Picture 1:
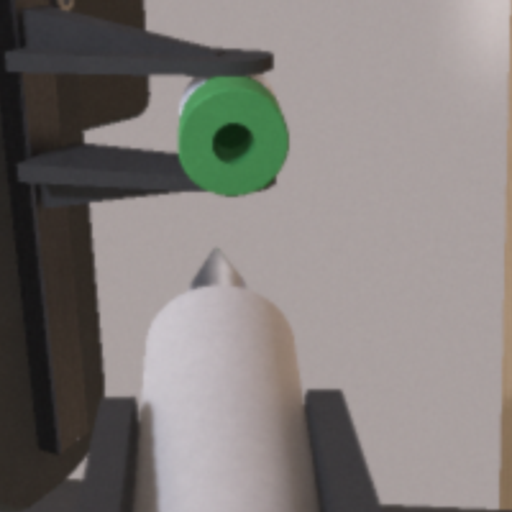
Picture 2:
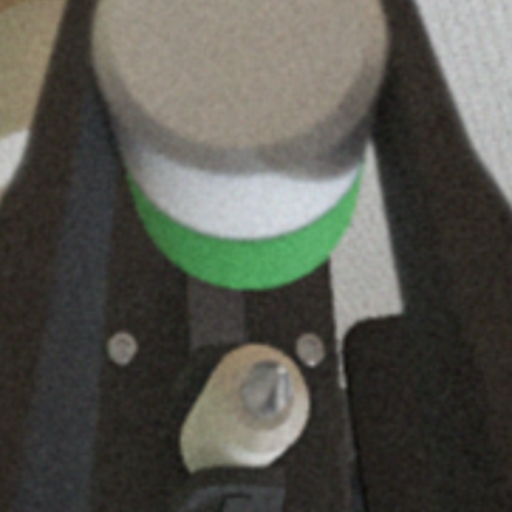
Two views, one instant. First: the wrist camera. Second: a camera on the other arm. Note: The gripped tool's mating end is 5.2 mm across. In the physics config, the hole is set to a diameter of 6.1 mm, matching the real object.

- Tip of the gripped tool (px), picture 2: [281, 370]
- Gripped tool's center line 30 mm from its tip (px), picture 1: [223, 461]
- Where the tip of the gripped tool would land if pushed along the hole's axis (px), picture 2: [288, 218]
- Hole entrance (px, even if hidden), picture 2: [244, 173]
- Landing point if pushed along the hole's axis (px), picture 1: [209, 125]
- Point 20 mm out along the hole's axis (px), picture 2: [249, 251]
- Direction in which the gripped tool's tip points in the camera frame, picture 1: [0.06, -0.48, 0.88]
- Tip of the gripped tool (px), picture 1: [216, 251]

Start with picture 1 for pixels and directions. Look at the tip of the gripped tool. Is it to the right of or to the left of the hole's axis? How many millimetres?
Left, 3.4 mm

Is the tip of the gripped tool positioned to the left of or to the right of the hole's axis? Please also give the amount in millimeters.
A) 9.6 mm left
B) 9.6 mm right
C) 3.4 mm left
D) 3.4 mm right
C
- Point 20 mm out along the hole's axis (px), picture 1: [238, 181]

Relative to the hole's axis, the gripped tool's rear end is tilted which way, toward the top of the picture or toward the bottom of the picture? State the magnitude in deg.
Down, 9°
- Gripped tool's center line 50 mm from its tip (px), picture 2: [223, 441]
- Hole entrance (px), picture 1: [233, 143]

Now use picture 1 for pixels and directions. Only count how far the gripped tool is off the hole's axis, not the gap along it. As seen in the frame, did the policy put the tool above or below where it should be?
Above
